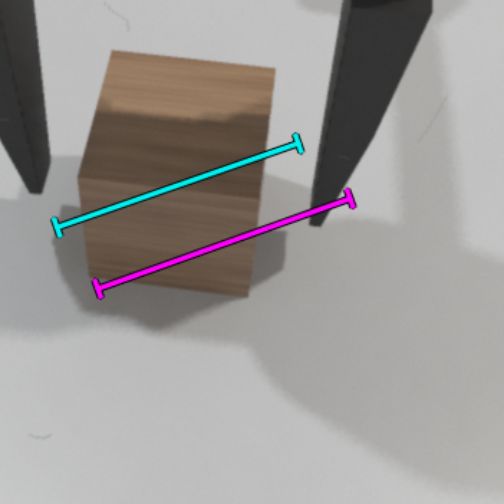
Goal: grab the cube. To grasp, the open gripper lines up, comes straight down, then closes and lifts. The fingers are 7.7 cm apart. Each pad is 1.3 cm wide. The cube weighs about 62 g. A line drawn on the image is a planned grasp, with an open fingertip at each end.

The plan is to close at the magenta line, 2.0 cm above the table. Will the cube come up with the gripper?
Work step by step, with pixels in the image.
Open fingertips: (97, 288) and (350, 198)
Way in: clear.
The fingers overlap it by 2.7 cm from their tips.
They meet a corner or a slope.
That's too steep for friction to hold.
Answer: No.
